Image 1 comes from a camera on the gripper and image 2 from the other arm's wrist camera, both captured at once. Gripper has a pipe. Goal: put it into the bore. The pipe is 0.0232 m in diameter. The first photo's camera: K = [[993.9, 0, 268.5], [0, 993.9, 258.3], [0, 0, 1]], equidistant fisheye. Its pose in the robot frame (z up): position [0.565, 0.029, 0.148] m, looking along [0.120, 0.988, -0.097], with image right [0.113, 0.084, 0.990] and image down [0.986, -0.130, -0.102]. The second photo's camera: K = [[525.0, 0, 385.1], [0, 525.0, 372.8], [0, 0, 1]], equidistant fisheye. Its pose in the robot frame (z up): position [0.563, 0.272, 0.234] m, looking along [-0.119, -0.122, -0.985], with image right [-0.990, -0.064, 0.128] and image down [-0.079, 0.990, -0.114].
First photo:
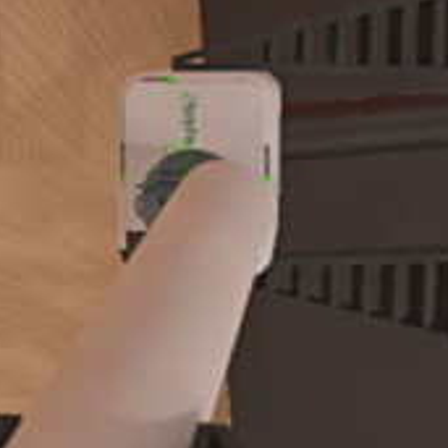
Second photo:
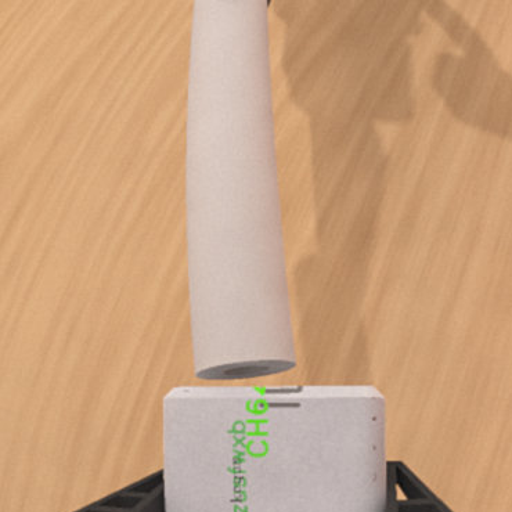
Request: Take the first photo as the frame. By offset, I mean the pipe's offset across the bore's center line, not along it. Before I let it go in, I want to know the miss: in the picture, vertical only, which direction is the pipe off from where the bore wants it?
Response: Down
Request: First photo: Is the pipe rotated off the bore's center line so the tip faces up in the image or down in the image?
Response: up
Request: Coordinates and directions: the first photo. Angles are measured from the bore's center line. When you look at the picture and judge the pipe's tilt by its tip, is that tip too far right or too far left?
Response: The tip is too far right.
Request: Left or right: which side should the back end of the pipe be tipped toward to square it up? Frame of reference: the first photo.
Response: Right
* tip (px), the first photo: x=223, y=208
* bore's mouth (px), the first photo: x=193, y=202
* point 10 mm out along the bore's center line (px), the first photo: x=188, y=209
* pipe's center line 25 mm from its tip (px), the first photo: x=207, y=241
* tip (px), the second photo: x=245, y=370
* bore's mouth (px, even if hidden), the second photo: x=256, y=390
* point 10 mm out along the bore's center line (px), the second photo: x=256, y=348
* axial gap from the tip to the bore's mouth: 4.1 mm
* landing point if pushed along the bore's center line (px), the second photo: x=245, y=388
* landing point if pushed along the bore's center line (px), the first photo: x=224, y=205
